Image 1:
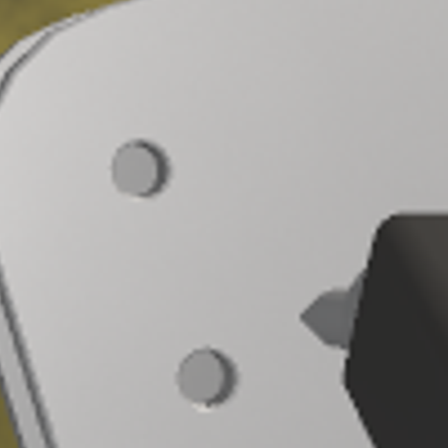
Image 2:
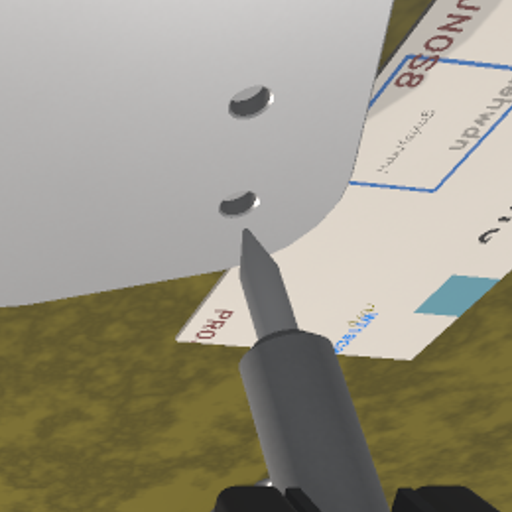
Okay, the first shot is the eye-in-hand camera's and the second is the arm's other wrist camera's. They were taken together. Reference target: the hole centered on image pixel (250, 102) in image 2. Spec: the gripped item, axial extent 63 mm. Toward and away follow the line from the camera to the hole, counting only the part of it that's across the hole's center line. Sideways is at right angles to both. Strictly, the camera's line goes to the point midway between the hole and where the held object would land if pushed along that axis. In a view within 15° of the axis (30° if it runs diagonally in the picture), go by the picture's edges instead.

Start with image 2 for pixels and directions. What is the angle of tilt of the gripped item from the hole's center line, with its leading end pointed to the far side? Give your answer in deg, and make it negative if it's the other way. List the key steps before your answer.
If it were straight, the gripped item would be seen about 52° from end-on
It's seen about 54° from end-on
Its tail end leans 54 - 52 = 2° to the far side, so its leading end points to the near side
Final answer: -2
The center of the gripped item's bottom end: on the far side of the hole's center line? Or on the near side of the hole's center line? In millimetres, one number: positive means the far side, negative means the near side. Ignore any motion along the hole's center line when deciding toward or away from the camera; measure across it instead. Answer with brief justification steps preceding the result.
Image 2: leading end at (245, 229), hole at (250, 102)
Image 1: leading end at (304, 316), hole at (208, 379)
Let g be the gap along the axis, d the offset away from image 2's camera, and s the offset to the right in image 2
s ≈ -6.1 mm
In image 2 it looks 15.7 mm out along the axis: 0.72 g + 0.69 d + 0.02 s = 15.7
In image 1 it looks 6.2 mm out along the axis: 0.34 g - 0.72 d - 0.6 s = 6.2
Solving: g = 17.5 mm, d = 4.7 mm
Final answer: 4.7
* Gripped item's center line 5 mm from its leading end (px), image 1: (327, 317)
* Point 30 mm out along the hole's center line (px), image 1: (338, 418)
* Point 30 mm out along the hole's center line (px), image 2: (314, 263)
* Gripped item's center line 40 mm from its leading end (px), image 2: (327, 492)
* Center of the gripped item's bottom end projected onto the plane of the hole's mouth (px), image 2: (214, 142)
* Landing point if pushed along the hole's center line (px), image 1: (232, 303)
